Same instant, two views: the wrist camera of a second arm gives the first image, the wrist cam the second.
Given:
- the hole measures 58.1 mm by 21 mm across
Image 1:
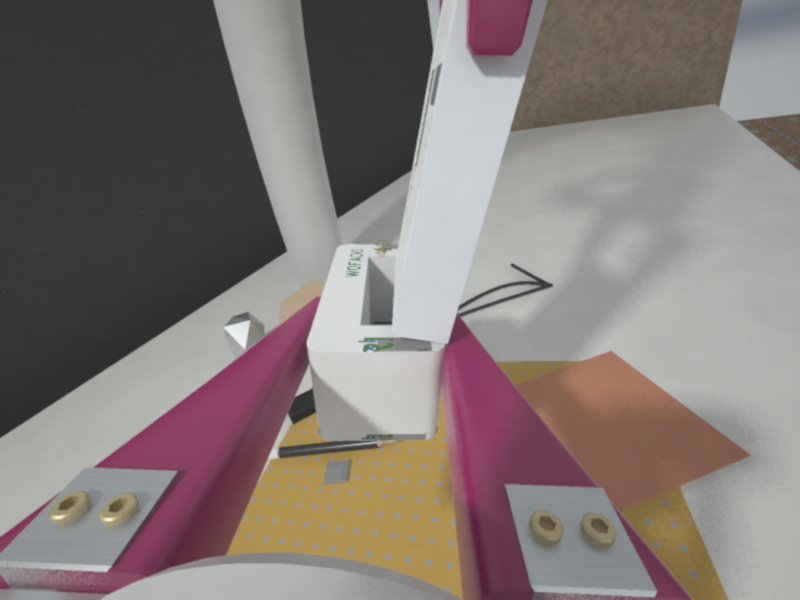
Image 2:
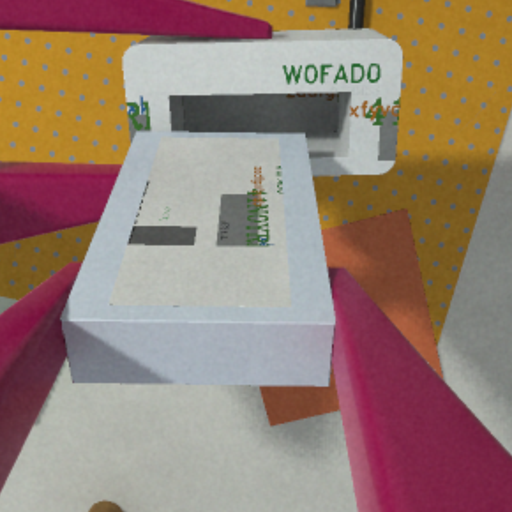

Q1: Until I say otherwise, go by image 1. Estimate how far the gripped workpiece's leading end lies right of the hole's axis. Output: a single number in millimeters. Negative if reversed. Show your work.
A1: Tip at x=416, y=297, hole at x=391, y=285
Gap along the axis ≈ 1.7 mm
Pushed straight in, it lands at x=416, y=301
Its miss has a component of 25.6 px right
Scale that way ≈ 2.62 px/mm
Offset = 25.6 / 2.62 = 9.8 mm
So: 9.8
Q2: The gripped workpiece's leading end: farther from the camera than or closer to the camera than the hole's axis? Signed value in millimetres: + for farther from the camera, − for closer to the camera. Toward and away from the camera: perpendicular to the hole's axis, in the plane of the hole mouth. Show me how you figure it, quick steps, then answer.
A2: Image 1: tip at x=416, y=297, hole at x=391, y=285
Image 2: tip at x=221, y=156, hole at x=260, y=126
Let g be the gap along the axis, d the offset away from image 1's camera, and s the offset to the right in image 1
s ≈ 9.8 mm
In image 1 it looks -4.4 mm out along the axis: 0.89 g + 0.46 d - 0.02 s = -4.4
In image 2 it looks -12.7 mm across the axis (right is positive): 1.0 d - 0.02 s = -12.7
Solving: g = 1.7 mm, d = -12.5 mm
So: -12.5
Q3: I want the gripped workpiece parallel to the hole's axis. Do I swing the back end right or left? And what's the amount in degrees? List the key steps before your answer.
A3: Tip at x=416, y=297
50 mm back along its center line: x=449, y=152
If it were straight, that would be at x=423, y=150
The difference has a component of 25.7 px right
At about 3.36 px/mm, that's 25.7 / 3.36 = 7.6 mm
Its back end leans asin(7.6 / 50) = 9° that way, so its tip points left
So: Left, 9°
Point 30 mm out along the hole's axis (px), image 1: x=392, y=210
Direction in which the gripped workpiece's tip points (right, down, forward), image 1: [-0.17, 0.86, 0.49]
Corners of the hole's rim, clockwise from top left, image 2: x=168, y=95, x=351, y=91, x=348, y=157, x=173, y=160
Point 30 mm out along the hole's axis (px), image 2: x=260, y=150
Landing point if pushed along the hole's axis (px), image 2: x=221, y=155
